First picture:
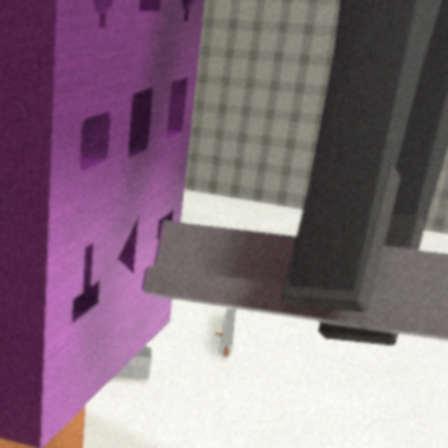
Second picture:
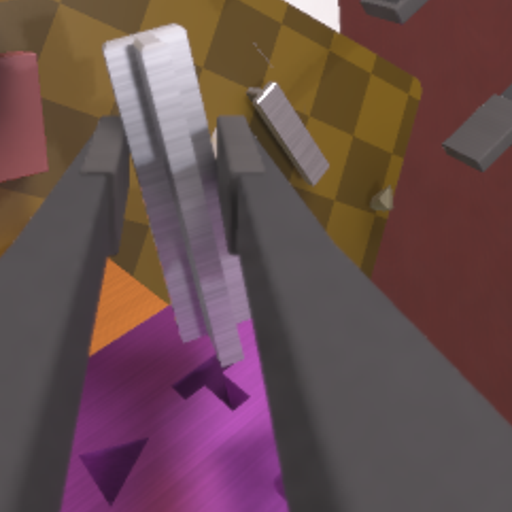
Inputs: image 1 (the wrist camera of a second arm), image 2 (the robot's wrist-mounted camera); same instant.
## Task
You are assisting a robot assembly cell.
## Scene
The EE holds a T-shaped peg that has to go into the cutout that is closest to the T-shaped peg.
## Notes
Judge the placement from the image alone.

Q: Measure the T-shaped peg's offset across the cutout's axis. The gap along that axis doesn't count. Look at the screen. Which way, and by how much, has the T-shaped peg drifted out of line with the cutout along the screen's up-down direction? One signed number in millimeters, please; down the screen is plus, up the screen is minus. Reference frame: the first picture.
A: -8.1 mm
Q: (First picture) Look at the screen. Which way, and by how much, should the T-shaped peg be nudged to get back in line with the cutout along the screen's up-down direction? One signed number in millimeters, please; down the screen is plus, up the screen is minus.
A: +8.1 mm
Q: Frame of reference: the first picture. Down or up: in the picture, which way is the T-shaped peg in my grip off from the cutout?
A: up
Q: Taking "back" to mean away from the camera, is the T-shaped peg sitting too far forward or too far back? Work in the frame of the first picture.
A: too far forward
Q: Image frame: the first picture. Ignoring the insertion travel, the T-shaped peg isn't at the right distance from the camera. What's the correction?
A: Move it farther from the camera.
